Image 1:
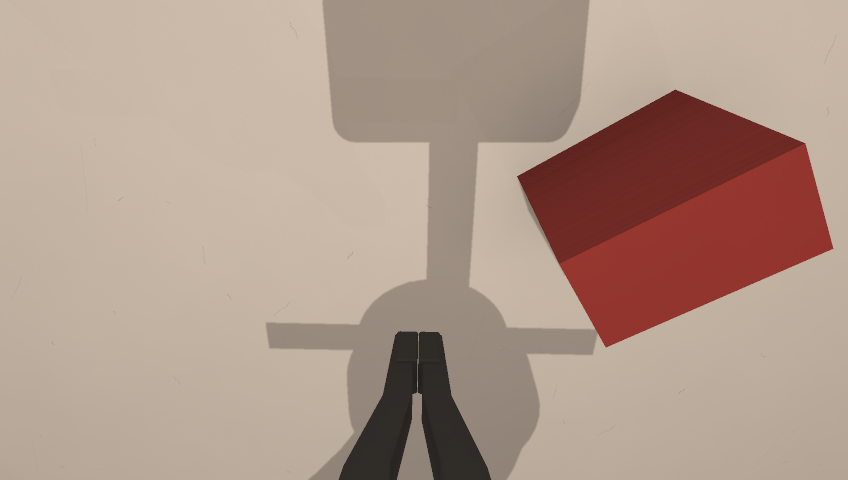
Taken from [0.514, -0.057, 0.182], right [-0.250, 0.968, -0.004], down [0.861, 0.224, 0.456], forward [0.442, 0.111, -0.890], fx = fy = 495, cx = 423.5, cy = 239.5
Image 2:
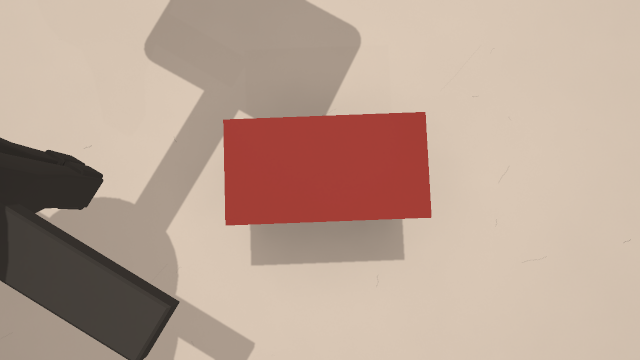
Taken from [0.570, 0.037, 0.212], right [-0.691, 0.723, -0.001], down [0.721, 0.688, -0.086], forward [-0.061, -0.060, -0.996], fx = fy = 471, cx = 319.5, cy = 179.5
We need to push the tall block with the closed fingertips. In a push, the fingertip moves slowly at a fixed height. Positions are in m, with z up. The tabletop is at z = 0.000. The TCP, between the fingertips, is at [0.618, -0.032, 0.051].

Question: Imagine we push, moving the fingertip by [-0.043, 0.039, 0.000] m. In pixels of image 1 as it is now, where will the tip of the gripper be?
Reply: [576, 266]

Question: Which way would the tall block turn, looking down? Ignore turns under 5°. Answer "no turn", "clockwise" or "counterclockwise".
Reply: no turn
